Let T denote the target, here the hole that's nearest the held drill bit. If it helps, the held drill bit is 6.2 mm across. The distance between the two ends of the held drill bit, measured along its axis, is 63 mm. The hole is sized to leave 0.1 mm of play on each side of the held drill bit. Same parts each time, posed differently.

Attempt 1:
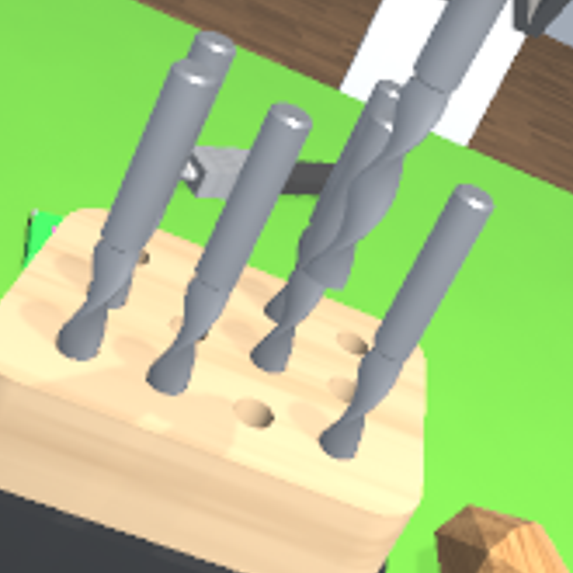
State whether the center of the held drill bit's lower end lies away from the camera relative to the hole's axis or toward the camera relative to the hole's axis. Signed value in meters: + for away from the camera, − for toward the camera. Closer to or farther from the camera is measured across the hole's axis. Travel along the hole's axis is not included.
-0.0041

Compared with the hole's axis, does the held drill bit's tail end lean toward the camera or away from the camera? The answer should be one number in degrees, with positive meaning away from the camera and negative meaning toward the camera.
-7.5

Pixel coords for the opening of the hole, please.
(253, 412)

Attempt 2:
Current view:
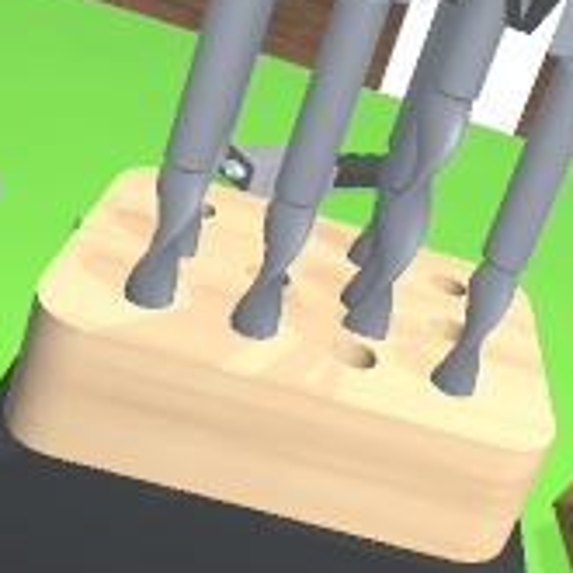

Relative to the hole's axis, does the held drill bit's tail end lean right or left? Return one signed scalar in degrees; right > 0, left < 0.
0.0

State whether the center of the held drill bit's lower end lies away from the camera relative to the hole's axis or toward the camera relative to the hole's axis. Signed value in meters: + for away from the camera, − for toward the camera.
0.0000

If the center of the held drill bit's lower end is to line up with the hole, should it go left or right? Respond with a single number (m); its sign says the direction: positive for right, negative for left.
0.0000

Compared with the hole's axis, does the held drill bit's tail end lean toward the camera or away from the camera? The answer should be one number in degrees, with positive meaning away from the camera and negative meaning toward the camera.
0.0

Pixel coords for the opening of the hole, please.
(354, 354)

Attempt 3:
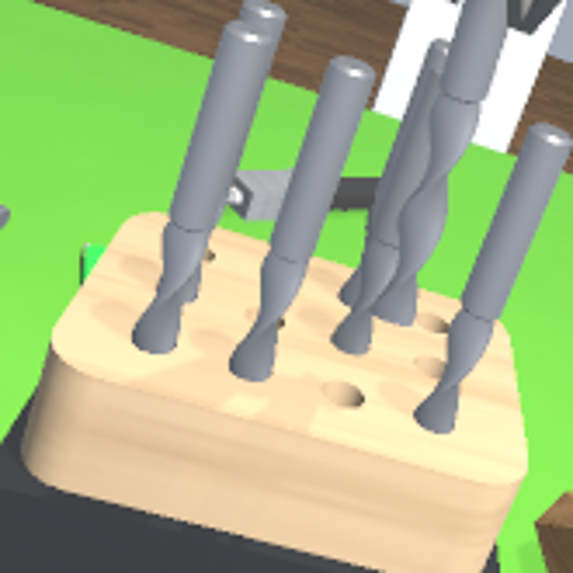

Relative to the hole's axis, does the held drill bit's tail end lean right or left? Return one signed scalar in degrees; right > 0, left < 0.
-3.2

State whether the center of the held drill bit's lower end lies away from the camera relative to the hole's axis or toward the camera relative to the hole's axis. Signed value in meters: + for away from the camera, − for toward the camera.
-0.0023

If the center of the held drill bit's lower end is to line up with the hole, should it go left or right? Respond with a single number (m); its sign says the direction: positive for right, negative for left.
-0.0025

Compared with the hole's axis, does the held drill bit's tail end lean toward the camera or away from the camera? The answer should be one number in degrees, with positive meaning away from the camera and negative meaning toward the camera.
-6.9

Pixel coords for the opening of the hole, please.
(343, 394)

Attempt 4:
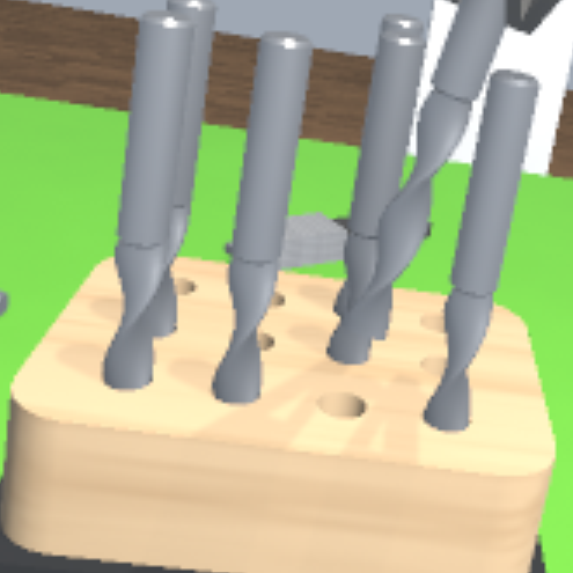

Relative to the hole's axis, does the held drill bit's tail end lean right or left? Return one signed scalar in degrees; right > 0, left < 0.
9.5

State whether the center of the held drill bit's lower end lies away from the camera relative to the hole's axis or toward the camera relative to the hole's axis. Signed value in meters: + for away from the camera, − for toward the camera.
0.0030

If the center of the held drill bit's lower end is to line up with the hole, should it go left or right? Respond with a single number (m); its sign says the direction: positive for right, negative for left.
-0.0010

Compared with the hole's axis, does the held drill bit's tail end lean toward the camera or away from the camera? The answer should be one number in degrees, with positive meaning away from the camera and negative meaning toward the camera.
-3.3

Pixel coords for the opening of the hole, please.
(342, 405)

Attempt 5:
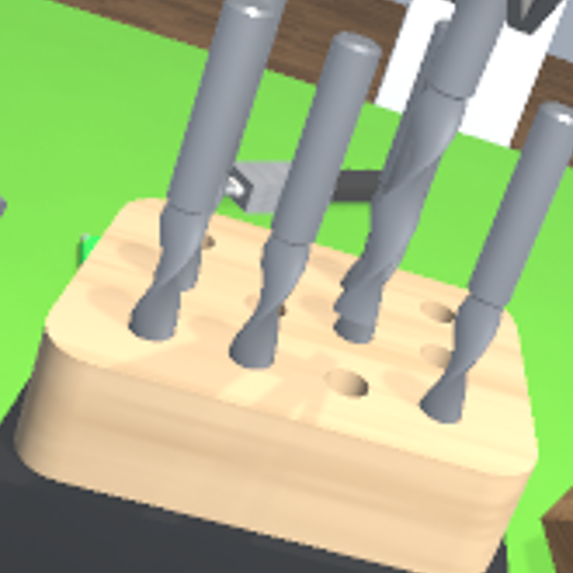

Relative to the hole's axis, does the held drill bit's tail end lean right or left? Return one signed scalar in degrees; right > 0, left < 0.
2.0

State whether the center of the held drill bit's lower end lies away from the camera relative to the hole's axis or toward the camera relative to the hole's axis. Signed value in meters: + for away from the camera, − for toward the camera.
-0.0021

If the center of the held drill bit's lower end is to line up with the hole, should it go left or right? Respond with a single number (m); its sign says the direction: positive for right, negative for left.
0.0024

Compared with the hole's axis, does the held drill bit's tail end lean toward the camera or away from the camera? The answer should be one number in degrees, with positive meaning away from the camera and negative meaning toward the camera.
-3.3

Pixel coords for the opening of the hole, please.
(347, 382)

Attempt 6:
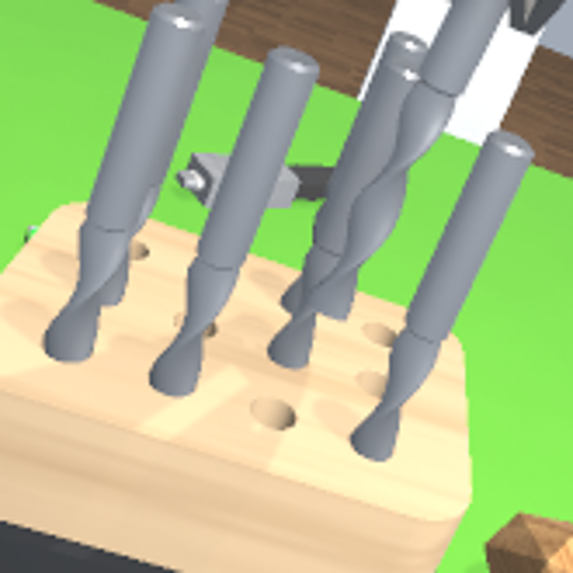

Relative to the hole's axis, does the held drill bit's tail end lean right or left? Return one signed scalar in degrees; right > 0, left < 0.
3.2

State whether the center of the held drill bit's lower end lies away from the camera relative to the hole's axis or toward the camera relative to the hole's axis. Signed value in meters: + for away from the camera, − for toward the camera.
0.0044

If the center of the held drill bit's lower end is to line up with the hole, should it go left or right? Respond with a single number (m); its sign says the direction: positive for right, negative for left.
-0.0010

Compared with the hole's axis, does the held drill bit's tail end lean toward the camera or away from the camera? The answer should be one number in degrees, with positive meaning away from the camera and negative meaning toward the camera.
-0.7

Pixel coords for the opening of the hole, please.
(273, 413)
